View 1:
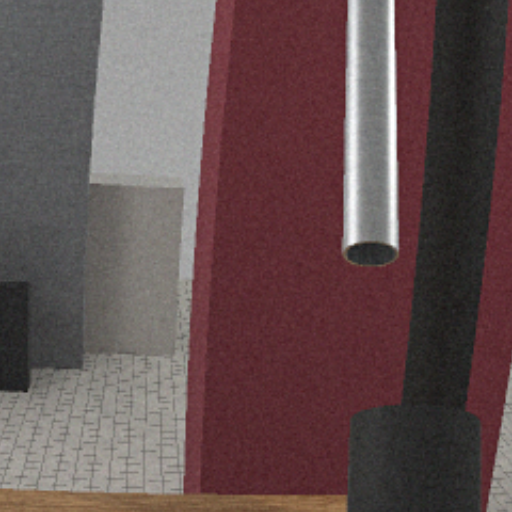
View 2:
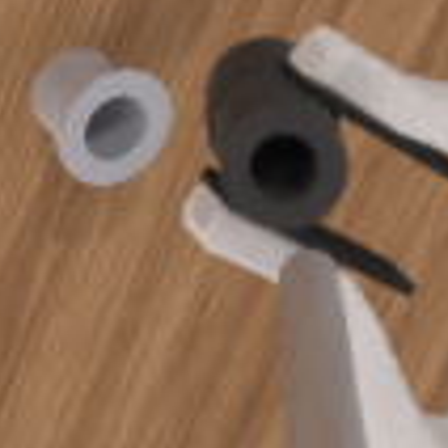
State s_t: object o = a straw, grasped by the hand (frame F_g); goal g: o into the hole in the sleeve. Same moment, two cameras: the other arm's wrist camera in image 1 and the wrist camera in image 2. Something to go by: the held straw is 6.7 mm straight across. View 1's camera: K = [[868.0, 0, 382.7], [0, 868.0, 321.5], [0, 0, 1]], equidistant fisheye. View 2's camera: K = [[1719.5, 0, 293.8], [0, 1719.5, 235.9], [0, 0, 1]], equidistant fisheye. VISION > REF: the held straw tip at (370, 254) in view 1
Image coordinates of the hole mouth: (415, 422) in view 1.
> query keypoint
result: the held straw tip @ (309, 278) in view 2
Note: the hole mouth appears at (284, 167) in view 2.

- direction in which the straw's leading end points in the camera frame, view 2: [-0.02, -0.23, 0.97]
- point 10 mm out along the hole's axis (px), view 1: (416, 344)
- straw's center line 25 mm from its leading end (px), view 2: (315, 346)
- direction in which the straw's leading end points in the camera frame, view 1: [0.01, 0.92, -0.39]
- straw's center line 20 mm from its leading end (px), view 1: (370, 118)
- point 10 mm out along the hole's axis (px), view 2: (288, 183)

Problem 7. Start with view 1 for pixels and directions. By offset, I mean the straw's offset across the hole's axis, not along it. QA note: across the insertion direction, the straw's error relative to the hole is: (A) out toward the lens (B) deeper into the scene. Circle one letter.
A

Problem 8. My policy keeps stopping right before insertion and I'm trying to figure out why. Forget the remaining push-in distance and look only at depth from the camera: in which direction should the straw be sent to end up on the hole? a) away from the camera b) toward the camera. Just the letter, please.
a

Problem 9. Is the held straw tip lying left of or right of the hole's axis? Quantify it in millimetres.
5.7 mm left
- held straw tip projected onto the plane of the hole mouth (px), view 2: (299, 241)
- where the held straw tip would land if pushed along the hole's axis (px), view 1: (365, 404)
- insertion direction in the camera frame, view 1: [-0.03, 0.93, -0.37]

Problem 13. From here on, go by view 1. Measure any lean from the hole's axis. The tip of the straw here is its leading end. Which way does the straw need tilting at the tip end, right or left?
Left

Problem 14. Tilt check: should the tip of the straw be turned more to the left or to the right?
left
